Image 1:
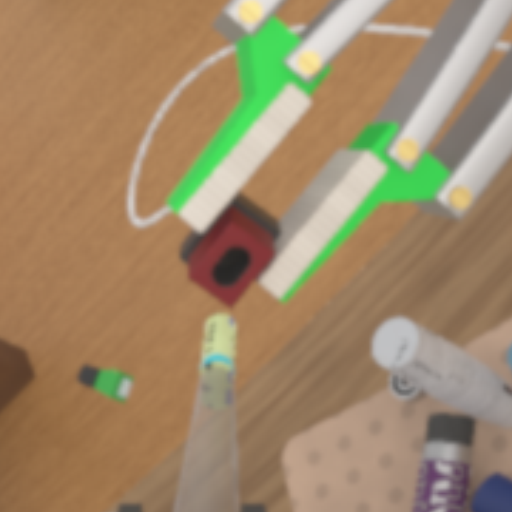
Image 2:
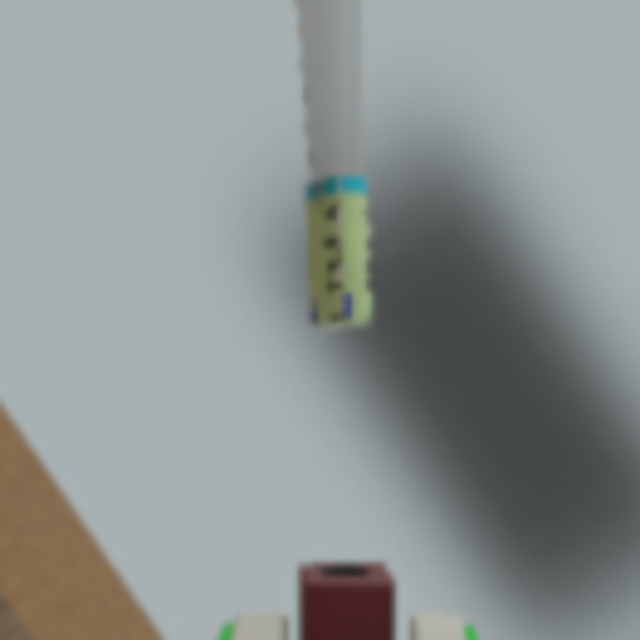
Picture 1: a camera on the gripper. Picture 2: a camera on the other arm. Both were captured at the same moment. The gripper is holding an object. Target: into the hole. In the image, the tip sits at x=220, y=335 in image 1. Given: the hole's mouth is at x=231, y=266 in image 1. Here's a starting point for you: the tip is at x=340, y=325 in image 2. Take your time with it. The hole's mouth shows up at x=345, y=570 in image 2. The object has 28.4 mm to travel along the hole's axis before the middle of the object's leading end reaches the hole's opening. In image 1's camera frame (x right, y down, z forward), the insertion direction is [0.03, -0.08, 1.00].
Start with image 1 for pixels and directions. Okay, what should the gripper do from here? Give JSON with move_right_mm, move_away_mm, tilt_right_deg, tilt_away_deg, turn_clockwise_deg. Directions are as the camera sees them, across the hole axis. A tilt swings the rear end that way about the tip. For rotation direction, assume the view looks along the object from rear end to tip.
{"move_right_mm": 2.3, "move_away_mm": -3.1, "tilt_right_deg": 2, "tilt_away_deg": -5, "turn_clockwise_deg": 37}
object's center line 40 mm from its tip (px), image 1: x=209, y=477
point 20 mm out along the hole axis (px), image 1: x=233, y=300
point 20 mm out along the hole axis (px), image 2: x=344, y=398
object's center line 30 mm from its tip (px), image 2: x=330, y=67
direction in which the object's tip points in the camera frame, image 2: [0.04, 1.00, 0.01]
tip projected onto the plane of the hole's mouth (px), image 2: x=341, y=565
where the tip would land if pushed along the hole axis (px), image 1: x=219, y=282
